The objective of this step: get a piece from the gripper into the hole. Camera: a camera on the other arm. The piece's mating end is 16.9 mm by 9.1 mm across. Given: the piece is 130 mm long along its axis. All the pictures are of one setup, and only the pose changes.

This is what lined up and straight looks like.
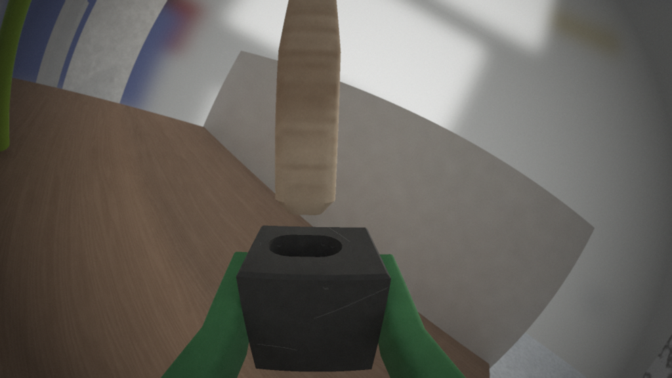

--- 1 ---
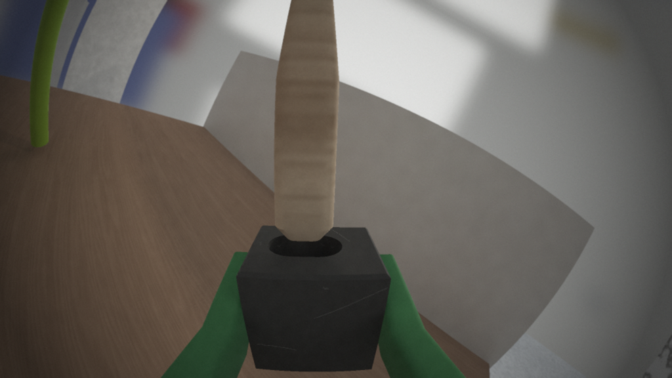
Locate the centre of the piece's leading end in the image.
(303, 237)
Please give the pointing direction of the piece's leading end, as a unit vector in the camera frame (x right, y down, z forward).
[-0.04, 0.97, 0.24]

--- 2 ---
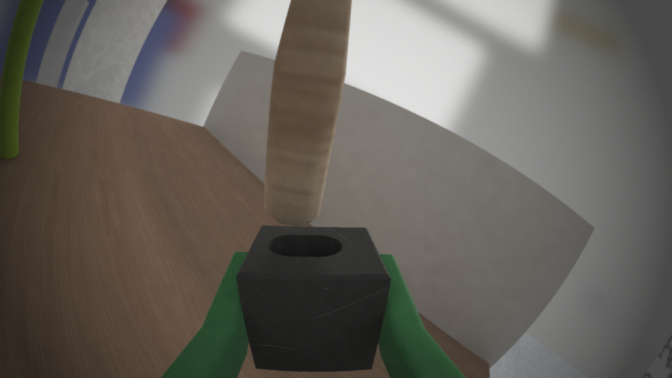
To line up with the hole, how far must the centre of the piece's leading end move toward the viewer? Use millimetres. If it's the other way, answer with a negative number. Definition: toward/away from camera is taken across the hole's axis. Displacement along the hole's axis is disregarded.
5.6
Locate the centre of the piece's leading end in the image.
(290, 219)
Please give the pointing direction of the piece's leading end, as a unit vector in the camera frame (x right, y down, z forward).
[-0.17, 0.83, 0.53]

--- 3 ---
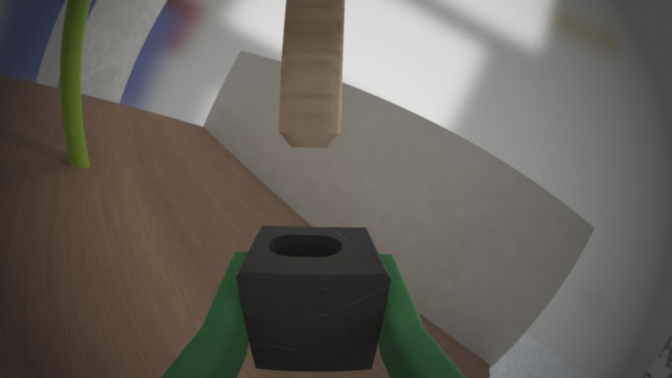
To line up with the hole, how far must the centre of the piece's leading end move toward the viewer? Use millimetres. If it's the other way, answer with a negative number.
1.6
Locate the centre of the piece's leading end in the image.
(308, 146)
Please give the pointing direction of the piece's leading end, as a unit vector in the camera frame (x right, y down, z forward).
[-0.04, 0.97, 0.24]

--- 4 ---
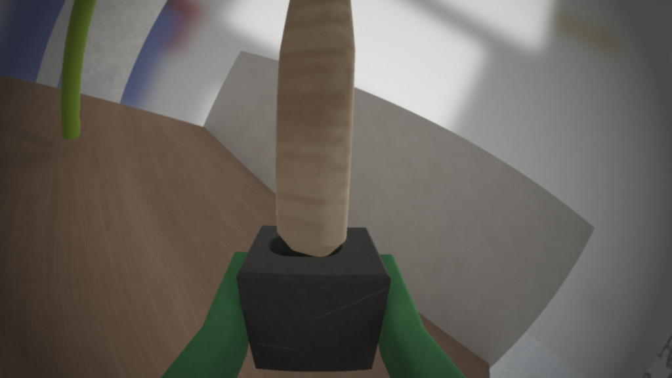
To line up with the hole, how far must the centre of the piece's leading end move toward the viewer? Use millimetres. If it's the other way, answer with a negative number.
-14.3
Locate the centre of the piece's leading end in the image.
(310, 248)
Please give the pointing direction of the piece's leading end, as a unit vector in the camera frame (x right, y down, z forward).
[-0.04, 0.97, 0.25]

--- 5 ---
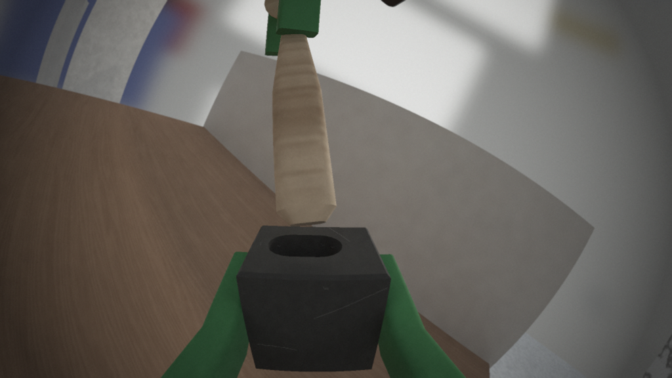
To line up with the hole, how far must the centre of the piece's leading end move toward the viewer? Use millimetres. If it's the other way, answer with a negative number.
-3.1
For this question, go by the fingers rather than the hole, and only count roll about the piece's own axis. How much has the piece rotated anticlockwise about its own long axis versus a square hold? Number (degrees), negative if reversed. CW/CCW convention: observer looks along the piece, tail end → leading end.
-21
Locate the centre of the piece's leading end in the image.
(307, 223)
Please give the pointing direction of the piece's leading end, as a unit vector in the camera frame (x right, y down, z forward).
[0.12, 0.96, -0.27]

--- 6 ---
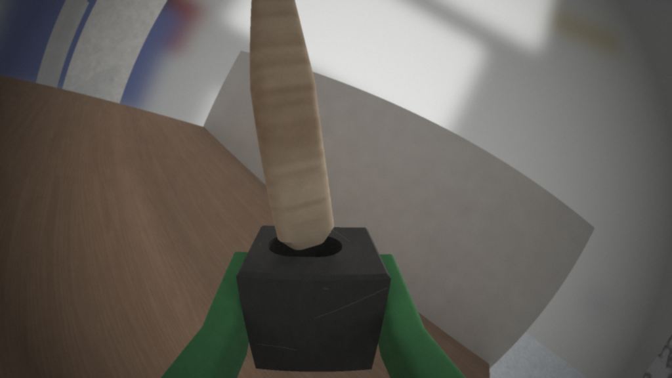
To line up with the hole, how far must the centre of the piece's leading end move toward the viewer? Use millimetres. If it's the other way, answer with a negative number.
-0.7
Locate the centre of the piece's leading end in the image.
(308, 243)
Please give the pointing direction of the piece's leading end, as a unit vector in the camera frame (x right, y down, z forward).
[0.12, 0.95, 0.30]

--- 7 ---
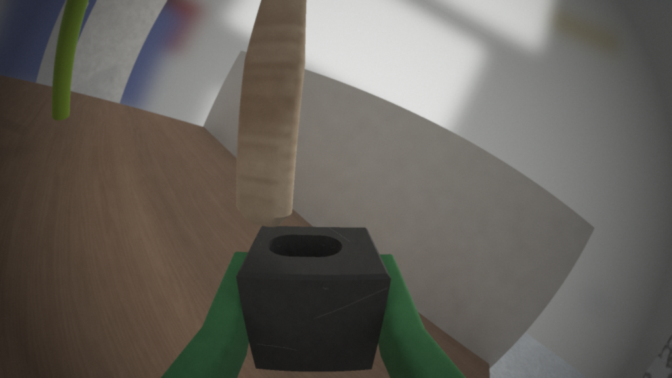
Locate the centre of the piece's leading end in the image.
(263, 221)
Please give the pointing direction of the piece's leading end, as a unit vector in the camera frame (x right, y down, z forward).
[-0.11, 0.96, 0.27]
